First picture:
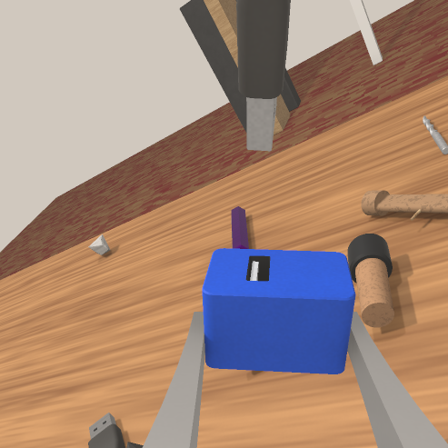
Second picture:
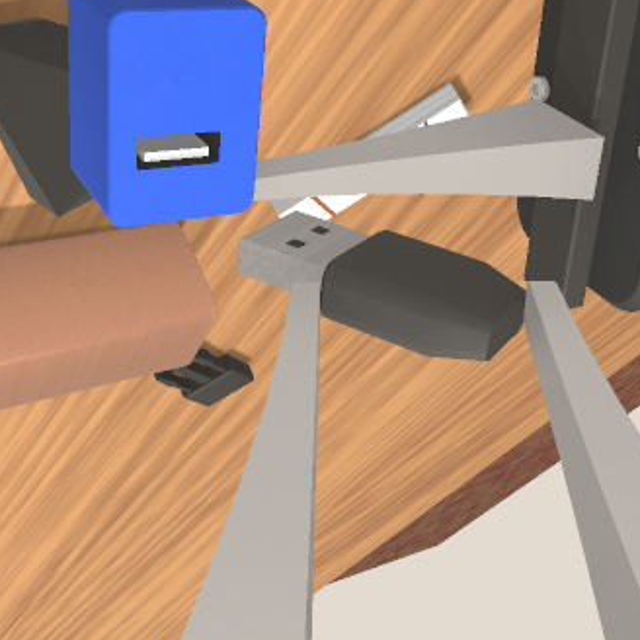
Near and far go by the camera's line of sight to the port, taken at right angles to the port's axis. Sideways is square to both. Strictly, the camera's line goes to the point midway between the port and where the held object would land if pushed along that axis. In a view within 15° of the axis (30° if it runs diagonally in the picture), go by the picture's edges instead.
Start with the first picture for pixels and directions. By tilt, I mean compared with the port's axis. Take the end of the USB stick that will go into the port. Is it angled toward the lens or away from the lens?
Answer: Away from the lens
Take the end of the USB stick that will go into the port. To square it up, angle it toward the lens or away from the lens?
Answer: Toward the lens
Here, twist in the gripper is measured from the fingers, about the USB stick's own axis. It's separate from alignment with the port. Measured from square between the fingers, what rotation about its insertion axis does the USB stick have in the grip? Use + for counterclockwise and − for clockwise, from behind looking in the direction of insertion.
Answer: -13°
